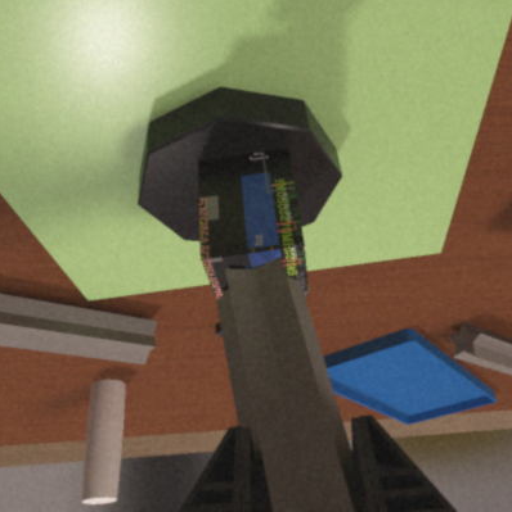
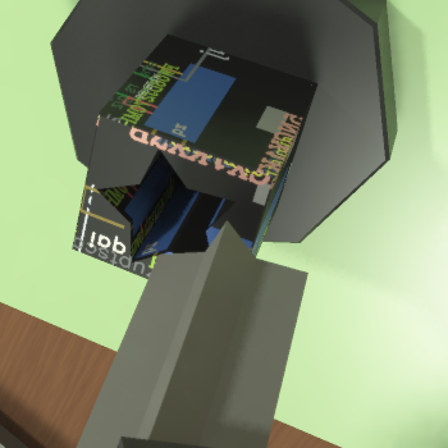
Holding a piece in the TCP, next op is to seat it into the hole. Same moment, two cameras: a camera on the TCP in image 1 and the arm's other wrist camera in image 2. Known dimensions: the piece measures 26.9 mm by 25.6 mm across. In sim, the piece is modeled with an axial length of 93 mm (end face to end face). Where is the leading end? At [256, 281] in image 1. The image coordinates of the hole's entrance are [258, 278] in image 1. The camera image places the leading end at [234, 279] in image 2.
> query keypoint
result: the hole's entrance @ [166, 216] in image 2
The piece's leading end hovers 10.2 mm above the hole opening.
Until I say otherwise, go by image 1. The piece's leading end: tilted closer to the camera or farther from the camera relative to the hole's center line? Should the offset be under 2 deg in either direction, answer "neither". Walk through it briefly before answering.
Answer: If it were straight, the piece would be seen about 61° from end-on
It's seen about 57° from end-on
Its rear end leans 61 - 57 = 4° closer to the camera, so its leading end points farther from the camera
So: Farther

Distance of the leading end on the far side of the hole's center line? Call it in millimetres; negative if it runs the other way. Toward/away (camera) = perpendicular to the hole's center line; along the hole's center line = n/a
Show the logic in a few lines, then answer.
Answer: Image 1: leading end at [256, 281], hole at [258, 278]
Image 2: leading end at [234, 279], hole at [166, 216]
Let g be the gap along the axis, d the offset away from image 1's camera, and s the offset to the right in image 1
s ≈ -0.8 mm
In image 1 it looks 0.9 mm out along the axis: 0.87 g + 0.49 d = 0.9
In image 2 it looks 16.2 mm across the axis (right is positive): -0.99 d + 0.17 s = 16.2
Solving: g = 10.3 mm, d = -16.5 mm
So: -16.5

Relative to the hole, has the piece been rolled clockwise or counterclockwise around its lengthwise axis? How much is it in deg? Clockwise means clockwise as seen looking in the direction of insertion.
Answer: Clockwise, 1 deg

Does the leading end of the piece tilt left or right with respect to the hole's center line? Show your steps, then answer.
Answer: Leading end at [256, 281]
50 mm back along its center line: [296, 448]
If it were straight, that would be at [273, 456]
The difference has a component of 23.6 px right
At about 4.0 px/mm, that's 23.6 / 4.0 = 5.9 mm
Its rear end leans asin(5.9 / 50) = 7° that way, so its leading end points left
So: Left
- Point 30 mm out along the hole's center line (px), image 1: [267, 363]
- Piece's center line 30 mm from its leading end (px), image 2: [191, 410]
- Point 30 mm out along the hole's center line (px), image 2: [110, 308]
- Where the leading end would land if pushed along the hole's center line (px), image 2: [247, 248]
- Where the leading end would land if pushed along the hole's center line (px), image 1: [253, 253]

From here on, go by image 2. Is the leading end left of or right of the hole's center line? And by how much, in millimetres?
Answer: Right, 16.4 mm
